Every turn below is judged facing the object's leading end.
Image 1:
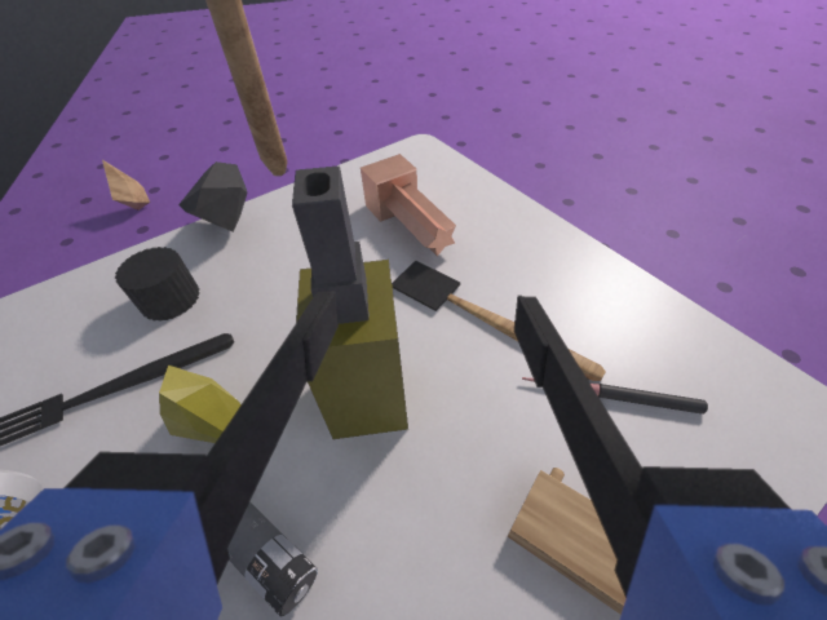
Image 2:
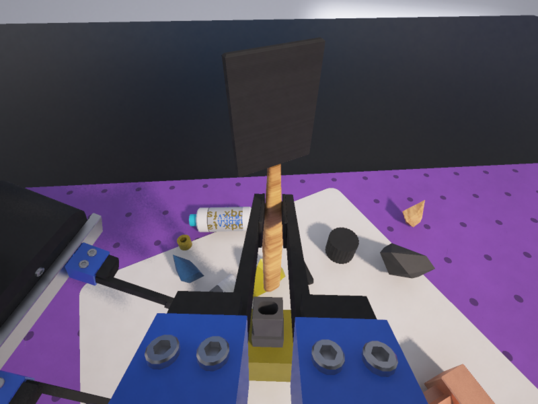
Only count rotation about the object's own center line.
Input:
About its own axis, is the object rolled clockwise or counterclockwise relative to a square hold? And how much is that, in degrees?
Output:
clockwise, 29 degrees
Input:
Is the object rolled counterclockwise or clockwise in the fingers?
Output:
clockwise
